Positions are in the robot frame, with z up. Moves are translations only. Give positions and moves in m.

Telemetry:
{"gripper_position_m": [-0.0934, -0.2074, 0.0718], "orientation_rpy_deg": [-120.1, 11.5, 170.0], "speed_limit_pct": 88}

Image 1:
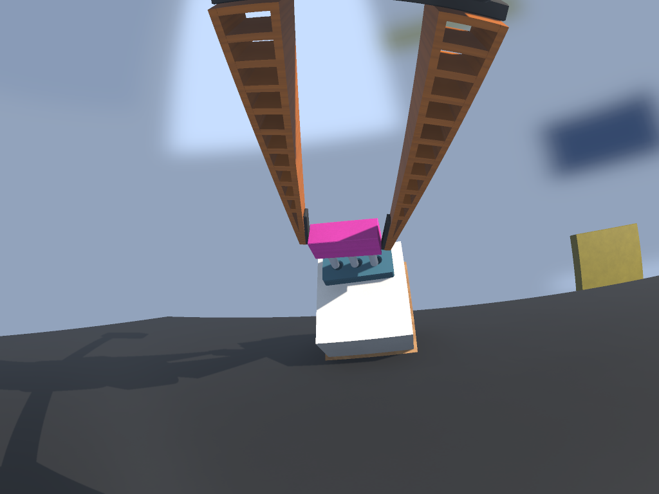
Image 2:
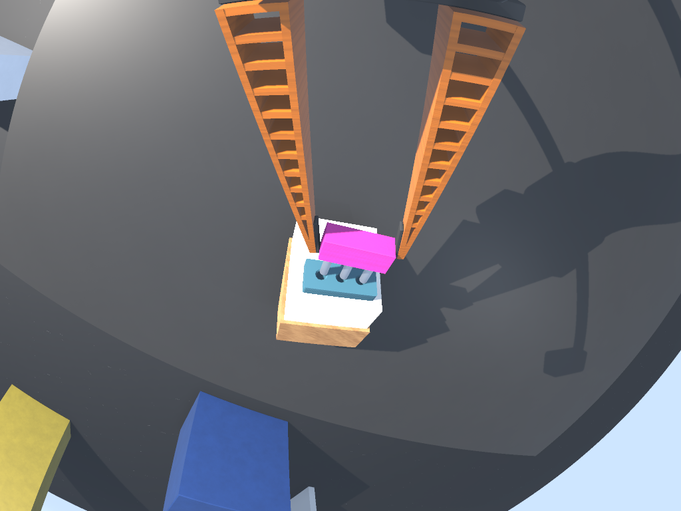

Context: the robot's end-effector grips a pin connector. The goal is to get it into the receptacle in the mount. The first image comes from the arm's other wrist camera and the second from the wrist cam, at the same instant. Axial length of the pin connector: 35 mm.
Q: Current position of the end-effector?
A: [-0.0934, -0.2074, 0.0718]
